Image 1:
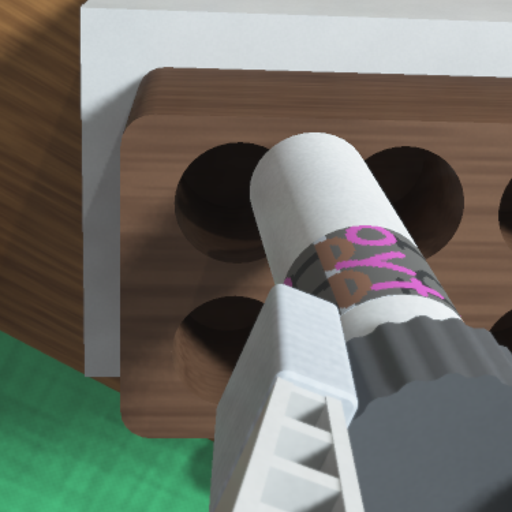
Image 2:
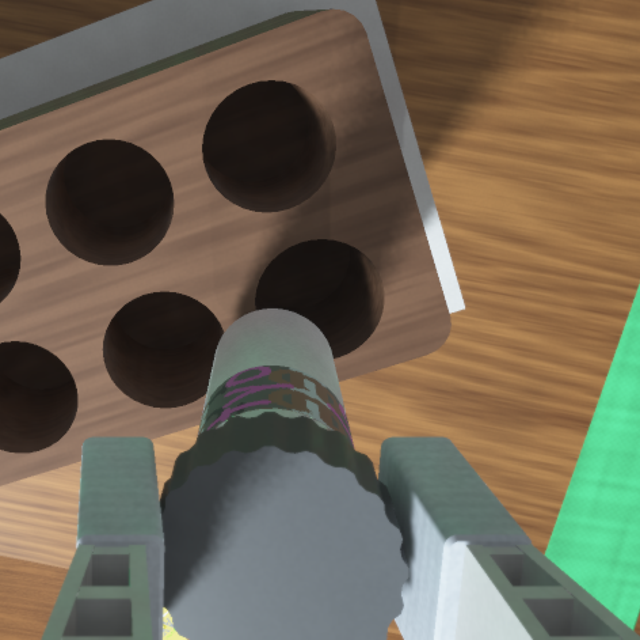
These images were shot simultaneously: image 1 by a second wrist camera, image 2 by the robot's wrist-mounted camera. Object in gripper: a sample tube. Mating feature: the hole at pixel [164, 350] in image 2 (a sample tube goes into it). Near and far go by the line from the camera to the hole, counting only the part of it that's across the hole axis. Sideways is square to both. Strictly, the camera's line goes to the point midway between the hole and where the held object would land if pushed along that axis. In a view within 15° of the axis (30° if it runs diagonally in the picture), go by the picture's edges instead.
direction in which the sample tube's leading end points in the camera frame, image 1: [-0.14, -0.38, 0.91]
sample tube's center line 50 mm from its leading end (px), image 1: (373, 331)
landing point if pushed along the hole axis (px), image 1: (304, 173)
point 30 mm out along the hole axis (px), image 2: (164, 411)
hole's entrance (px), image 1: (401, 207)
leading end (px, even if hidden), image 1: (308, 186)
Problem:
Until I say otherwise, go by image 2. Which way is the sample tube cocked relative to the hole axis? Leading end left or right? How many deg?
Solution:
right, 6 deg
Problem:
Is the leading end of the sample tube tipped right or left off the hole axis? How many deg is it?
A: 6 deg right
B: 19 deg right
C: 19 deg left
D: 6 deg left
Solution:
A
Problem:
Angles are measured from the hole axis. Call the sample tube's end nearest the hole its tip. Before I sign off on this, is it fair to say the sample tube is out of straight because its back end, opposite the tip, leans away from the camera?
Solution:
No
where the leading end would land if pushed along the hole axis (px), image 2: (268, 349)
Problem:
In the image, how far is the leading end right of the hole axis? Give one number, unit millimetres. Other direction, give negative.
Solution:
22.6
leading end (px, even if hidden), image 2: (273, 364)
